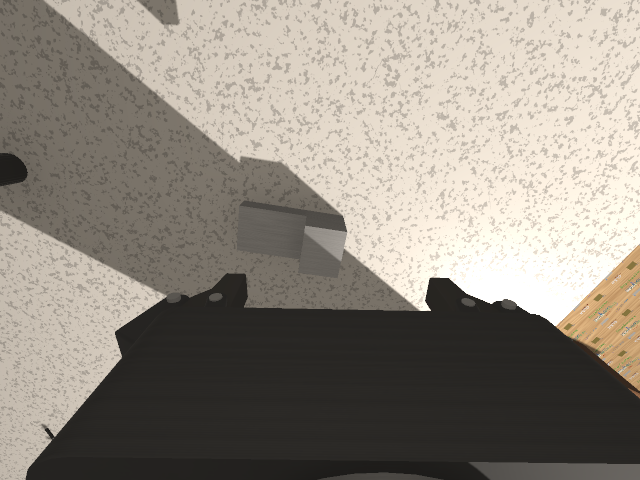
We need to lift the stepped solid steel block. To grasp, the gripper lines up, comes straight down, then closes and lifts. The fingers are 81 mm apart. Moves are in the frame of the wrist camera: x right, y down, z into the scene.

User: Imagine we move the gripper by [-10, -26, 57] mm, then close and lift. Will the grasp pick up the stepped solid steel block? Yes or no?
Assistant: No

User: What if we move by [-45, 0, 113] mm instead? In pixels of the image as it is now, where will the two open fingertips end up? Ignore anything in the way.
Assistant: [227, 264] and [323, 266]

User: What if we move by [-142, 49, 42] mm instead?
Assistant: [26, 357] and [164, 360]
